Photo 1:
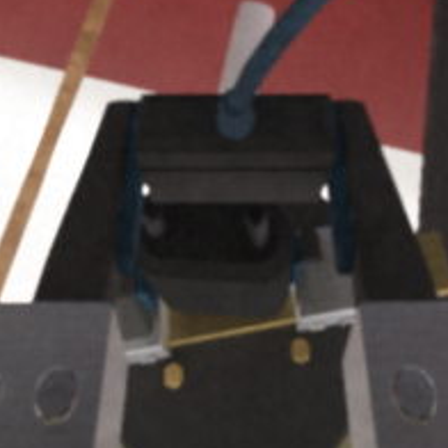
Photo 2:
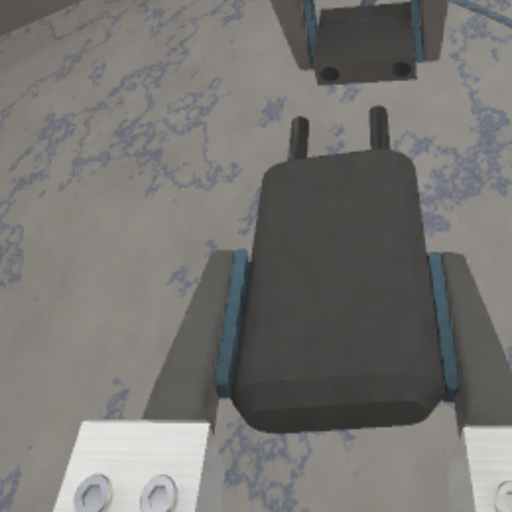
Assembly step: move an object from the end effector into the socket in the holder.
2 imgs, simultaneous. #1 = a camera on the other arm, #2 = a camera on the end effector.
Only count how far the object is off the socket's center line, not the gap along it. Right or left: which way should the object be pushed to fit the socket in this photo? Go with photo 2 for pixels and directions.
It should be pushed to the right.
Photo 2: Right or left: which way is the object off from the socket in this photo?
It's off to the left.
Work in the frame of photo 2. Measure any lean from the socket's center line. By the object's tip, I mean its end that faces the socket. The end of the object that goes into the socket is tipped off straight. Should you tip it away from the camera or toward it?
toward
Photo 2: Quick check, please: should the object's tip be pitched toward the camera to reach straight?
Yes
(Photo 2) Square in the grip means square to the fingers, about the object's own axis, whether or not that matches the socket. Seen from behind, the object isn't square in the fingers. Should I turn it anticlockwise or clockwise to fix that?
clockwise
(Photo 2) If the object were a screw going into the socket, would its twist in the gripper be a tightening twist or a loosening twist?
It would be a loosening twist of 12 degrees.
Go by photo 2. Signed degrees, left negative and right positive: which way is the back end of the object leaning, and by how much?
+3°
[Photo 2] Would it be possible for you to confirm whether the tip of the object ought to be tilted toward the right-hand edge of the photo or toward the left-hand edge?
It ought to be tilted toward the right-hand edge.
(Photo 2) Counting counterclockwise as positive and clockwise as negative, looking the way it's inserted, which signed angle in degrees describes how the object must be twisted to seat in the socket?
-3°
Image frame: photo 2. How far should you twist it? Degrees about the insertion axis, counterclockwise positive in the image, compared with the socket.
-3
